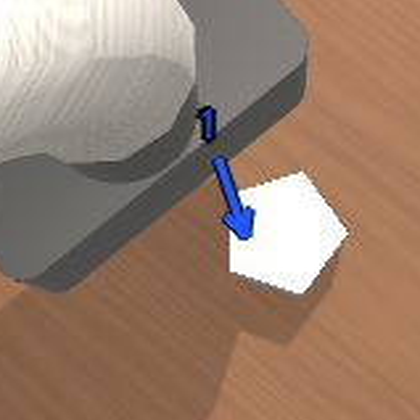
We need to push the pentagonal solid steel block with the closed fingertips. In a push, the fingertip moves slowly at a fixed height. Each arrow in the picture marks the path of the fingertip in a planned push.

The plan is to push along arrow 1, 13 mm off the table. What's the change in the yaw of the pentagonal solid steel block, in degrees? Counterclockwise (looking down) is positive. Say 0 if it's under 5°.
32
